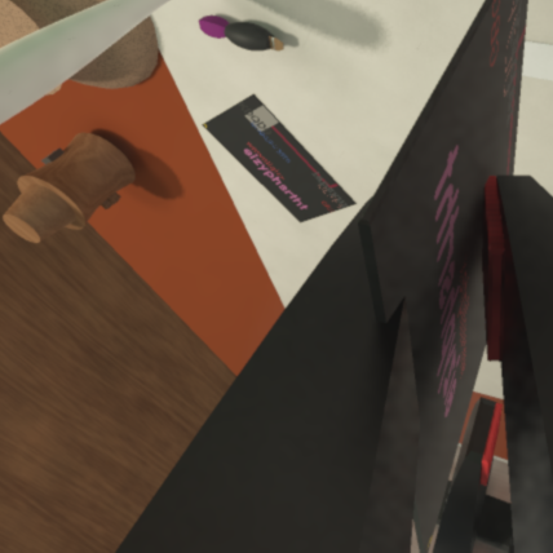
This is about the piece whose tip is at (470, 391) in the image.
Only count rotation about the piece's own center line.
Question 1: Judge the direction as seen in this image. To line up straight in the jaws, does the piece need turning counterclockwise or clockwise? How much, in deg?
Counterclockwise, 17°
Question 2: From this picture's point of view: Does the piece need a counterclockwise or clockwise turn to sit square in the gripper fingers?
Counterclockwise
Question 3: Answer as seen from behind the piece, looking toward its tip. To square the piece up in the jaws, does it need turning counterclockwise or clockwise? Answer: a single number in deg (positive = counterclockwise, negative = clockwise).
17
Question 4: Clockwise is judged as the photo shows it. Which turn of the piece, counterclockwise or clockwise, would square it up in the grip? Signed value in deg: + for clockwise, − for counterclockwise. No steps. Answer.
-17
